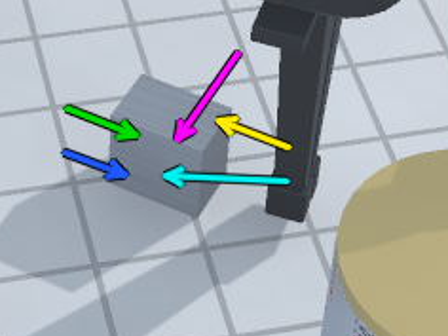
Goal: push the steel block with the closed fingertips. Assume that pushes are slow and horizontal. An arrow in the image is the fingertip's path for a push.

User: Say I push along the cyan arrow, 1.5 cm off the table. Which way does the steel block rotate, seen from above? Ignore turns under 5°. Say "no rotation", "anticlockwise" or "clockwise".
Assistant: clockwise

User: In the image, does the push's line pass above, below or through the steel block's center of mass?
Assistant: Below it

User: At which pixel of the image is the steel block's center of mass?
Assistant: [169, 146]

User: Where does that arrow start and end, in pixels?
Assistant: From [286, 181] to [166, 175]
